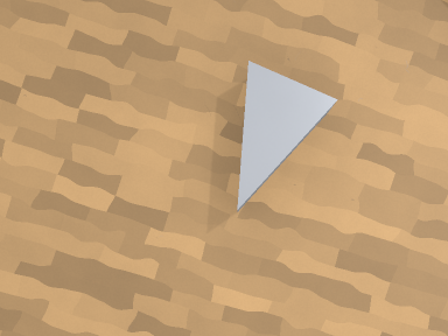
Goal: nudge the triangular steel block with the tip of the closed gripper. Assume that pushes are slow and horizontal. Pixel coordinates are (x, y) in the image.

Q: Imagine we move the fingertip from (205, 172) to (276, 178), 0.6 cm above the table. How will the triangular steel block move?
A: It slides, and turns counterclockwise by about 45° (seen from above).

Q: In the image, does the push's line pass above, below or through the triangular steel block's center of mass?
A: Below it

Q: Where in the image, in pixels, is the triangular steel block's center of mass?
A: (272, 129)

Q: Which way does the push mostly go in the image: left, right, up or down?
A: right
